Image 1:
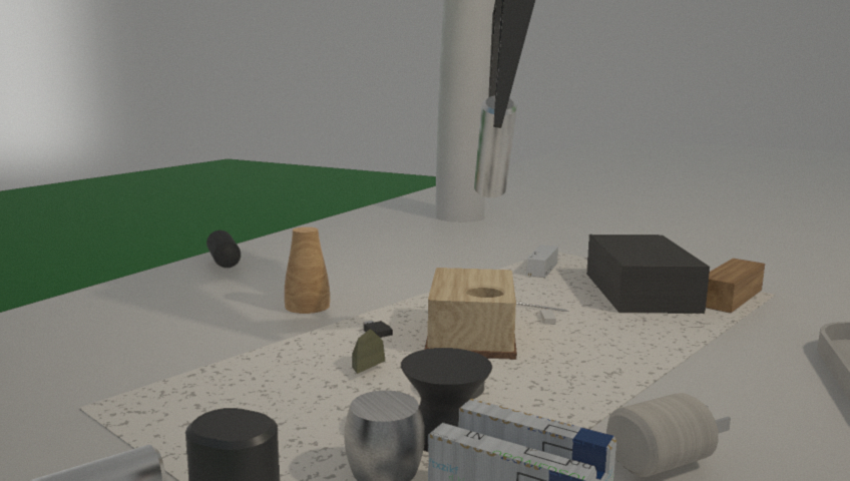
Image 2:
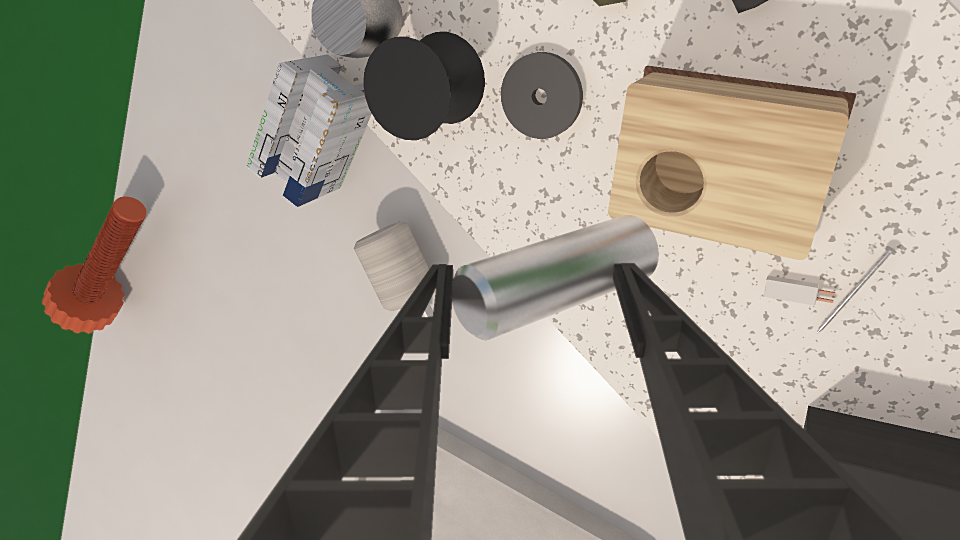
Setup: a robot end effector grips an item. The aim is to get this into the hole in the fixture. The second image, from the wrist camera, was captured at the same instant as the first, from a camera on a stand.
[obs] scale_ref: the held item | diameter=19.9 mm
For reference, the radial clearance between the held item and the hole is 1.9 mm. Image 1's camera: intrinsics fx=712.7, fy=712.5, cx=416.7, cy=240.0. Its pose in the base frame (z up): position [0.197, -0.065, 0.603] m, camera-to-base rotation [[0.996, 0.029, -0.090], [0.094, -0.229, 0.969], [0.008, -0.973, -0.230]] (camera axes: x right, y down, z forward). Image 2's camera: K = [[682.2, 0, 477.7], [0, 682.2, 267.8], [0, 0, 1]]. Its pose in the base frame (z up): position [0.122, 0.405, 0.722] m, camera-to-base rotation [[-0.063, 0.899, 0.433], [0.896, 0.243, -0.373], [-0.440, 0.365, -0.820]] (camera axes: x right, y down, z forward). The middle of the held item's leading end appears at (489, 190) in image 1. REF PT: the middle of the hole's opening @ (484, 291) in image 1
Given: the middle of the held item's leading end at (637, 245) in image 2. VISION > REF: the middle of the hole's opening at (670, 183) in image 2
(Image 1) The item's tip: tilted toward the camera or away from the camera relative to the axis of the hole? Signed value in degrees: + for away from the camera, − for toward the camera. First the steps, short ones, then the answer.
If it were straight, the item would be seen about 81° from end-on
It's seen about 53° from end-on
Its back end leans 81 - 53 = 28° toward the camera, so its tip points away from the camera
So: +28
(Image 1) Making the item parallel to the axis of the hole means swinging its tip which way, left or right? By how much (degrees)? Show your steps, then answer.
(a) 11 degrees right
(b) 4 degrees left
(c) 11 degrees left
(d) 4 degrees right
Tip at (489, 190)
30 mm back along its center line: (494, 149)
If it were straight, that would be at (491, 141)
The difference has a component of 3.2 px right
At about 1.69 px/mm, that's 3.2 / 1.69 = 1.9 mm
Its back end leans asin(1.9 / 30) = 4° that way, so its tip points left
So: d
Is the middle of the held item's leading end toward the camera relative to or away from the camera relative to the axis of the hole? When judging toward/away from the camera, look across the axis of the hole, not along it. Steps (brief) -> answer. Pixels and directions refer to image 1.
Image 1: tip at (489, 190), hole at (484, 291)
Image 2: tip at (637, 245), hole at (670, 183)
Let g be the gap along the axis, d the offset away from image 1's camera, and s the offset to the right in image 1
s ≈ 1.2 mm
In image 1 it looks 62.0 mm out along the axis: 0.95 g + 0.3 d = 62.0
In image 2 it looks 3.9 mm across the axis (right is positive): 0.9 d + 0.44 s = 3.9
Solving: g = 64.1 mm, d = 3.7 mm
So: Away
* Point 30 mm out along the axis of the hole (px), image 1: (486, 244)
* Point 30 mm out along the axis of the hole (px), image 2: (651, 206)
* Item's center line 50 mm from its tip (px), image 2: (504, 292)
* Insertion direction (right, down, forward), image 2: [0.44, -0.36, 0.82]
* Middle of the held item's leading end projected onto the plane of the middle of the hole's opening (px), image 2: (679, 188)
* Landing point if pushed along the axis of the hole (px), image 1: (486, 289)
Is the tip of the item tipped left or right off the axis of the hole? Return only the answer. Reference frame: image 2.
Right
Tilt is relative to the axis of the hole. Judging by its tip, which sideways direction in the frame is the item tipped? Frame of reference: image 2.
Right
